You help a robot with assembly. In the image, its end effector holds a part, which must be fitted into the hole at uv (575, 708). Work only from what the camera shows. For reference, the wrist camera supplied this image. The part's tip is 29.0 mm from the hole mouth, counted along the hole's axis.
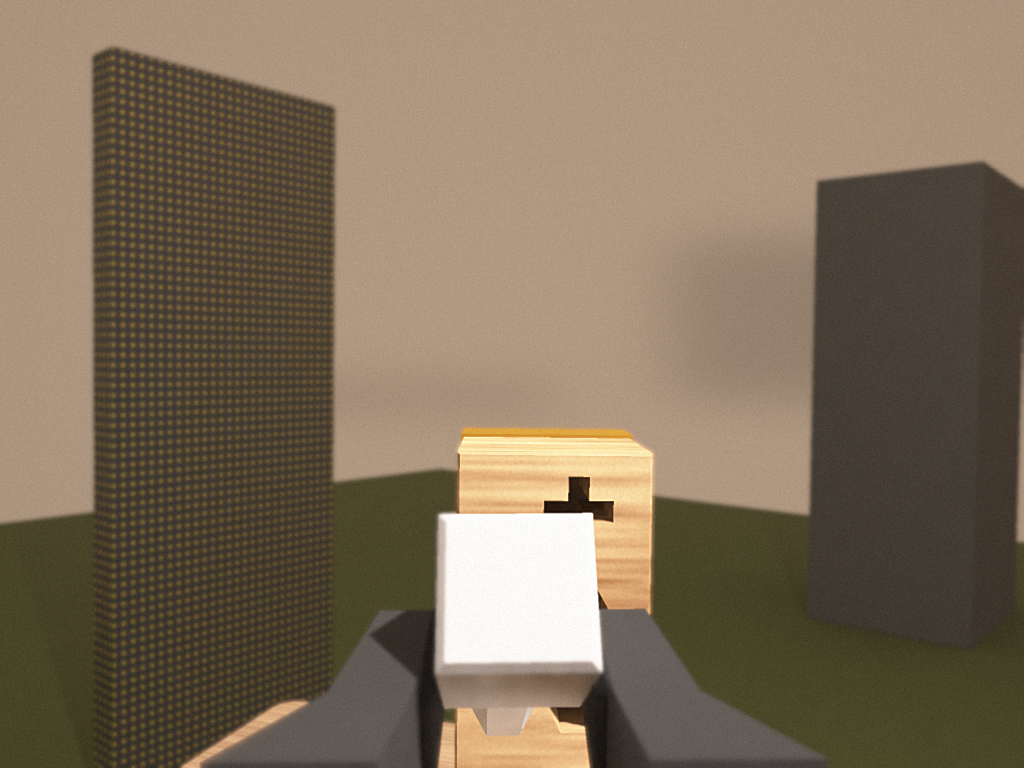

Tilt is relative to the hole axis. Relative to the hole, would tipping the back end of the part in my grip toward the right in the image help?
No
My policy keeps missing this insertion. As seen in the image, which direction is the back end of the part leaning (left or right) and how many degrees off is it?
Right, 4 degrees
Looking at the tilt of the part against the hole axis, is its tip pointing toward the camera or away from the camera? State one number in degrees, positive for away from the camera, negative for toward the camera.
29
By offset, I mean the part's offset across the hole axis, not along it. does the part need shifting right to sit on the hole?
yes
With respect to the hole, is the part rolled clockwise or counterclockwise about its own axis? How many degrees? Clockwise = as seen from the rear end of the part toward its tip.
1° counterclockwise
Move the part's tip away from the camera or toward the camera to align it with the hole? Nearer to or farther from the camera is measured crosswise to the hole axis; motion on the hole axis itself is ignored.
Away
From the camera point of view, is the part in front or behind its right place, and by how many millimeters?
In front, 13.6 mm
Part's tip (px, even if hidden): (502, 706)
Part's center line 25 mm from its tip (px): (505, 684)
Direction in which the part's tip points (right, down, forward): [-0.03, 0.46, 0.89]
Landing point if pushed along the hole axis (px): (502, 655)
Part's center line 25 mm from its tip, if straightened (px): (502, 766)
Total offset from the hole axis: 20.1 mm
